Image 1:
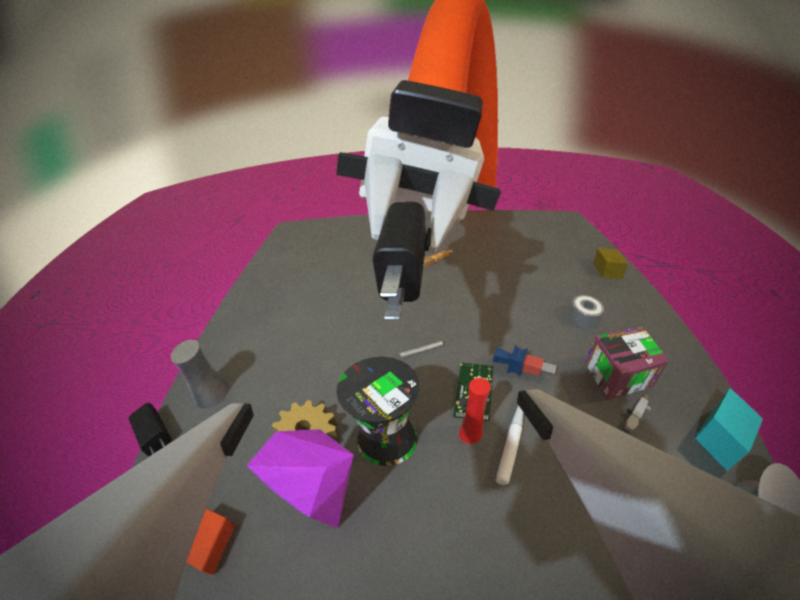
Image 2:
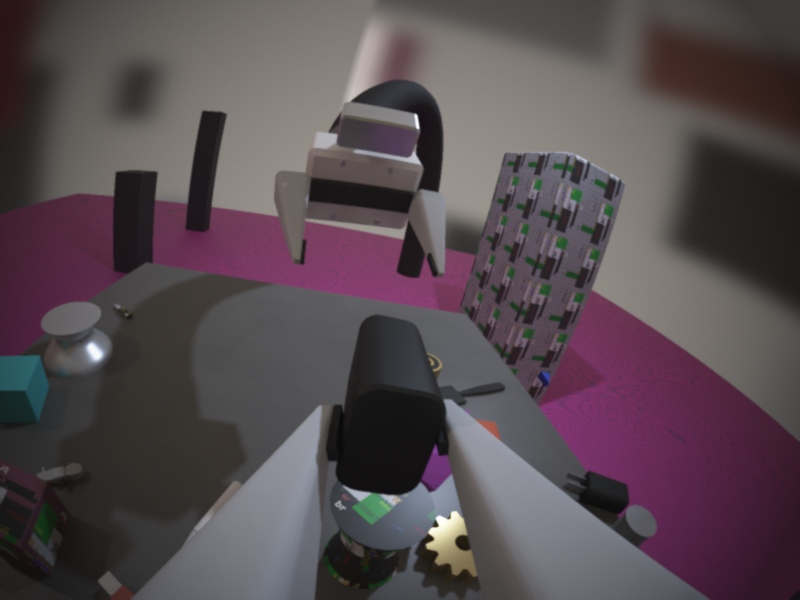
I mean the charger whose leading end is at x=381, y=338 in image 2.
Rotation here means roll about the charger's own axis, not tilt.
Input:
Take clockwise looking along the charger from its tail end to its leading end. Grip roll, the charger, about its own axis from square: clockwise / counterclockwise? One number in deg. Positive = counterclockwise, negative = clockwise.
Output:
-15

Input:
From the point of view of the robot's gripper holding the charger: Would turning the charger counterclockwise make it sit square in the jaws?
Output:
yes

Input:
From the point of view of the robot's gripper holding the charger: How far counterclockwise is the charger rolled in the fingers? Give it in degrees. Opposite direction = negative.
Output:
-15
